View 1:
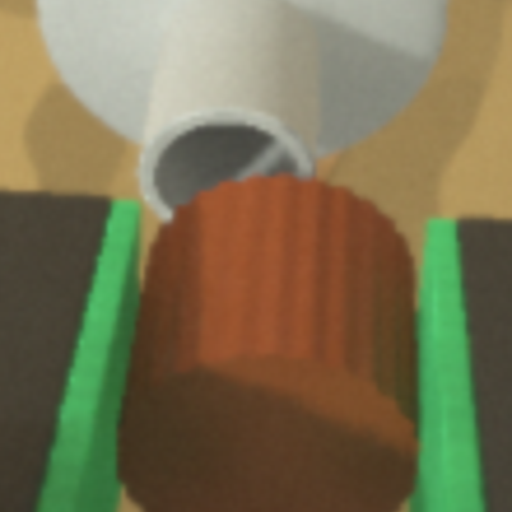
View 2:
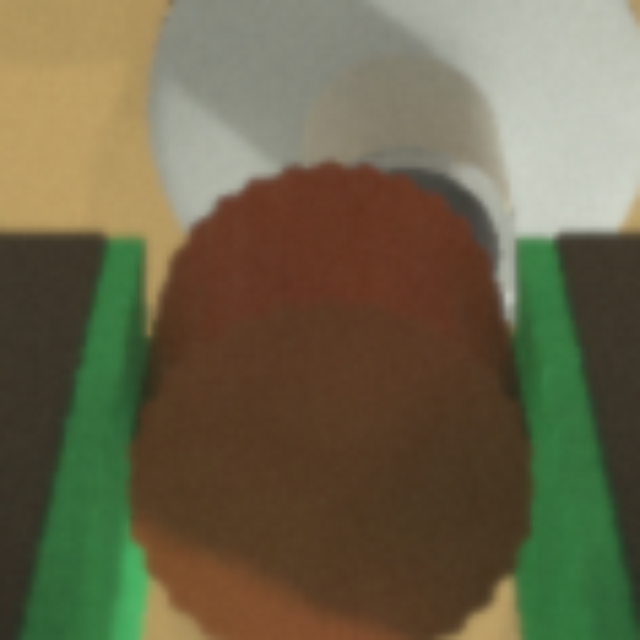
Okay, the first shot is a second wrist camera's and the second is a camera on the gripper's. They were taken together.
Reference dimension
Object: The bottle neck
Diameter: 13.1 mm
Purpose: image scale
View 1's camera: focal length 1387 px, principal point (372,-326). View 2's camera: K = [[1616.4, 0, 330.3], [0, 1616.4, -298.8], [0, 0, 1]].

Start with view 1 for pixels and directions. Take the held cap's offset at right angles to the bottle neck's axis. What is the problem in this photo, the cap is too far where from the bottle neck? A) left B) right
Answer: B
